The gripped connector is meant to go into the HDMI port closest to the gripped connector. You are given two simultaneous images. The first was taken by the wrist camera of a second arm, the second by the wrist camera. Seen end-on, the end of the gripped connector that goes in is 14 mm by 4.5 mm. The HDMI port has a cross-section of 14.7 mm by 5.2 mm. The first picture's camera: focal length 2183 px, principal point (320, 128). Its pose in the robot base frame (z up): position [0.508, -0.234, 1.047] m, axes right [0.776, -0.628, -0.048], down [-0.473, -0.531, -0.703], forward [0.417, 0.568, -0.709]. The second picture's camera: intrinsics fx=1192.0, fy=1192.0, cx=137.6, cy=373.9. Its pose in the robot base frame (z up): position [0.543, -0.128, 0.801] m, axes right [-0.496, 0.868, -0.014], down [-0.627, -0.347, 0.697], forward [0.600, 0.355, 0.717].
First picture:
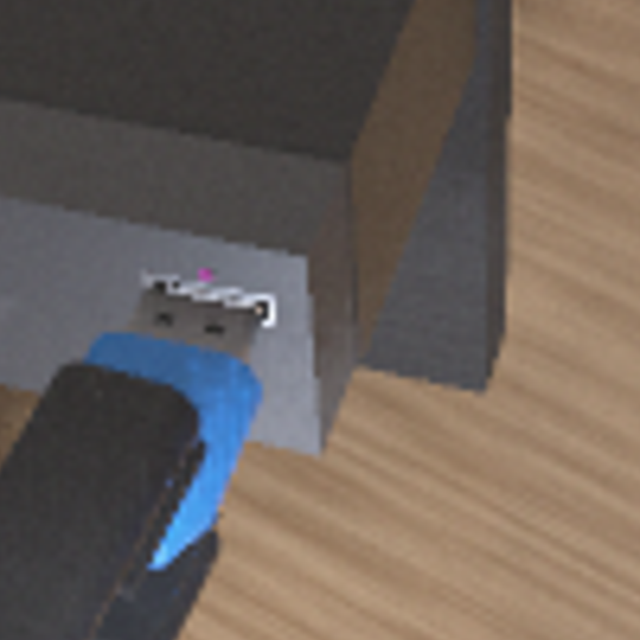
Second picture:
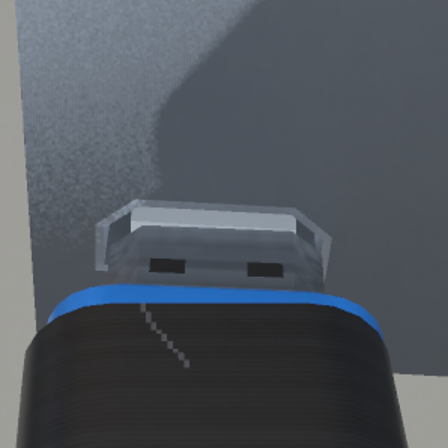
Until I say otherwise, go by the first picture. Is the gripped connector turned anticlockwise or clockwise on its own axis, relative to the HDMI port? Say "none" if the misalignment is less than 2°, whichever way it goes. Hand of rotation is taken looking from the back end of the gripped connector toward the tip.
none
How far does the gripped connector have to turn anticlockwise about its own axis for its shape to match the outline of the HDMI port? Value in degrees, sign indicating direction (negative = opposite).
-1
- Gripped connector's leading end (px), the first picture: (204, 309)
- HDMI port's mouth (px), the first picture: (210, 303)
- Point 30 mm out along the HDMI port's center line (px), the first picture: (118, 509)
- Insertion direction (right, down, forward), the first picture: [0.30, -0.69, 0.66]
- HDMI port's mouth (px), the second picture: (212, 240)
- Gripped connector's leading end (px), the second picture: (215, 252)
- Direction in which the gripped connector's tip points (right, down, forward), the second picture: [0.06, -0.71, 0.70]
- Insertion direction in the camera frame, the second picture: [0.07, -0.71, 0.70]
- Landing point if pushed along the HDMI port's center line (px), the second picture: (216, 242)
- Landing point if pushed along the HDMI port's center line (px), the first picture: (207, 302)
